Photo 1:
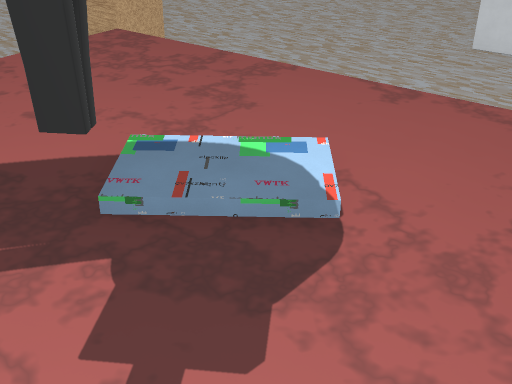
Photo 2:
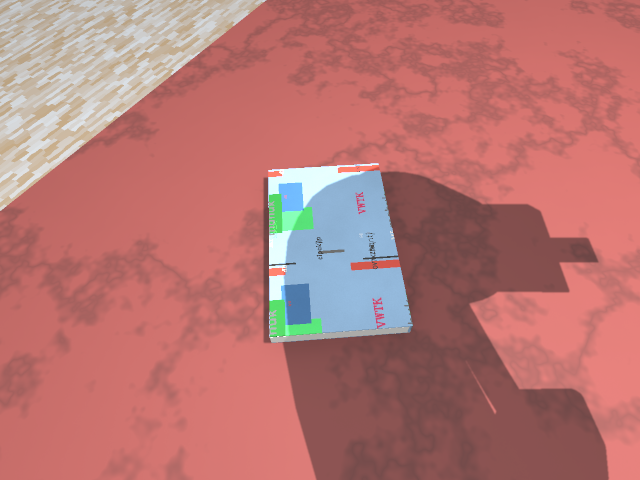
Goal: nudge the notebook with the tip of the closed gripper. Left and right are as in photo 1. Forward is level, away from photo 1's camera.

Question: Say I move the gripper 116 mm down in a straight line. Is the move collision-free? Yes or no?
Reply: No
